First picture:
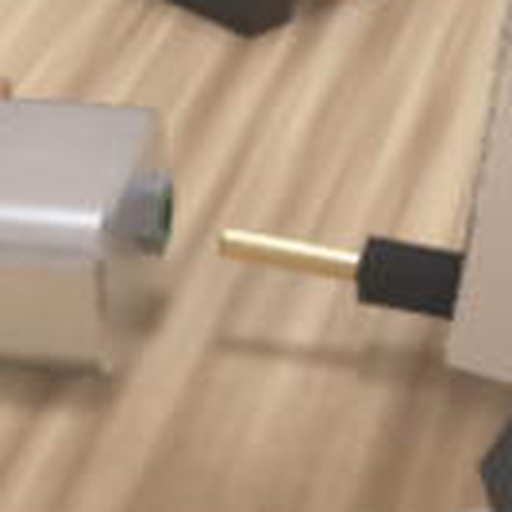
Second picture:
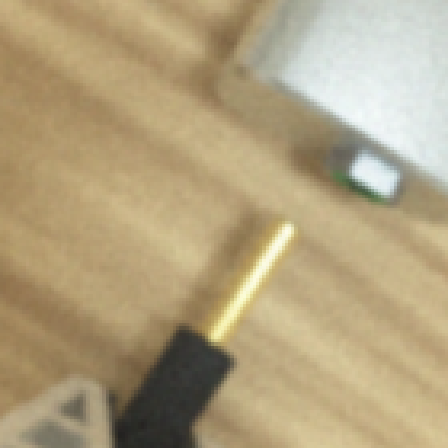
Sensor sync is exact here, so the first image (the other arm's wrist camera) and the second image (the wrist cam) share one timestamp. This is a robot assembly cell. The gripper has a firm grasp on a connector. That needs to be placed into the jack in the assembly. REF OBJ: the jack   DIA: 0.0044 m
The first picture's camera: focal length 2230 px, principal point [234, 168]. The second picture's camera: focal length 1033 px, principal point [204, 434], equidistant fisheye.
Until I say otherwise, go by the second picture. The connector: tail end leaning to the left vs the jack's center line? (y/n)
yes

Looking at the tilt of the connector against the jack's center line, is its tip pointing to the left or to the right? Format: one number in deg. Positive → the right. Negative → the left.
+5

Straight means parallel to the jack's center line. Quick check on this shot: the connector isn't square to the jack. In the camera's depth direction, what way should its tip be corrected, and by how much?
Away from the camera, 4°

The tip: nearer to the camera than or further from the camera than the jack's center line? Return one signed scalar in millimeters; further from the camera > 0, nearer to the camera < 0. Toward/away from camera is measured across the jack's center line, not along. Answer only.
-0.9

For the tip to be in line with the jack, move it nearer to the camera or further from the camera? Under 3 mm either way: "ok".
ok

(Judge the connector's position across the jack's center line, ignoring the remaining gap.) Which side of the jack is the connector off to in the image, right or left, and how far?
Left, 5.3 mm

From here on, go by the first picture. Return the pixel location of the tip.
[221, 241]

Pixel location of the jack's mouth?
[167, 214]

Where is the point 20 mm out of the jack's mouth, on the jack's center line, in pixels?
[323, 226]

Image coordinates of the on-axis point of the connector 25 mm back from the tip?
[418, 279]

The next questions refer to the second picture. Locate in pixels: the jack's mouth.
[358, 187]

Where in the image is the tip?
[290, 221]

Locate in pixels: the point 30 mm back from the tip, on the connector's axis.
[155, 422]

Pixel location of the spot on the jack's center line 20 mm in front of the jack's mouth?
[281, 327]

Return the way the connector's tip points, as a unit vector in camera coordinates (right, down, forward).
[0.55, -0.82, -0.15]

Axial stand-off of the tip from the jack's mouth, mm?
8.0 mm

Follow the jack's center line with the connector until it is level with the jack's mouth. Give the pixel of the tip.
[322, 165]

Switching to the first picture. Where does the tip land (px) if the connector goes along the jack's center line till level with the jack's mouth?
[158, 236]
